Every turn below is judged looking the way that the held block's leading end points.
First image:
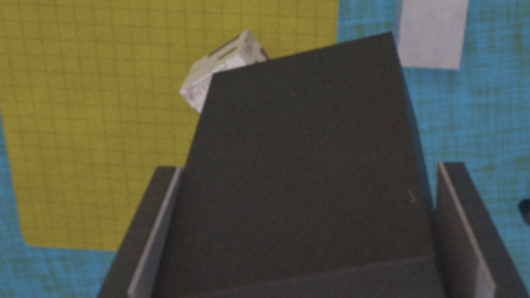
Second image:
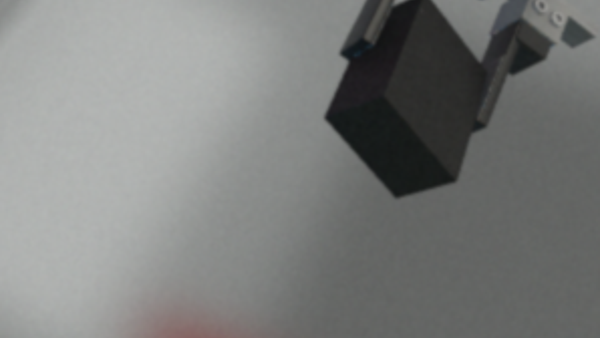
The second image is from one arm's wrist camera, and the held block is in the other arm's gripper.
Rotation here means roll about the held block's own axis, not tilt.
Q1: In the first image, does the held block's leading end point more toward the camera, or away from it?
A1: away
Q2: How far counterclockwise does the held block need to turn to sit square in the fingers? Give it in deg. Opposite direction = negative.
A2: -16
